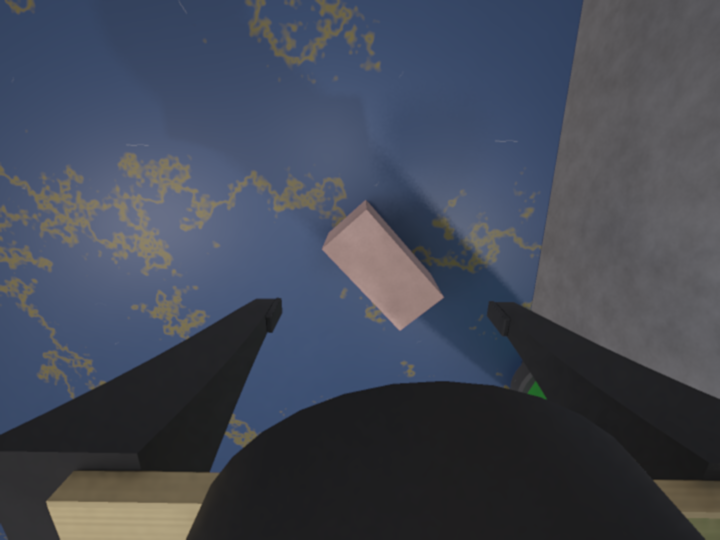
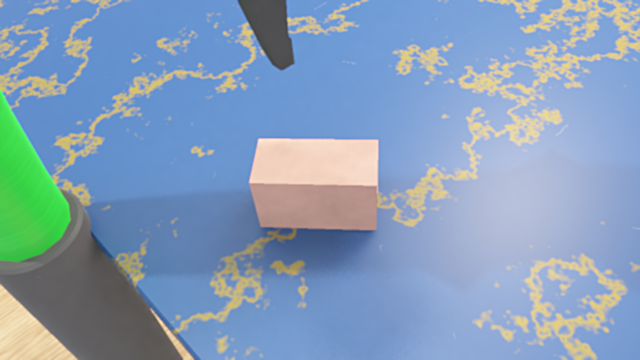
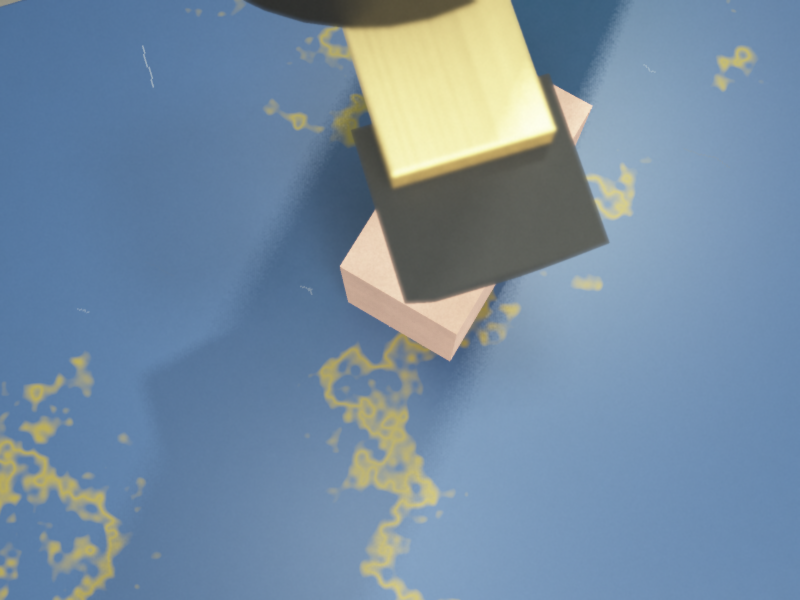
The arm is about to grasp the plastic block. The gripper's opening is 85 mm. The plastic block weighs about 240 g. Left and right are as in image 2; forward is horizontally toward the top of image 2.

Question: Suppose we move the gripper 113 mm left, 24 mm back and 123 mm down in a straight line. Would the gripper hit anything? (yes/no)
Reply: no
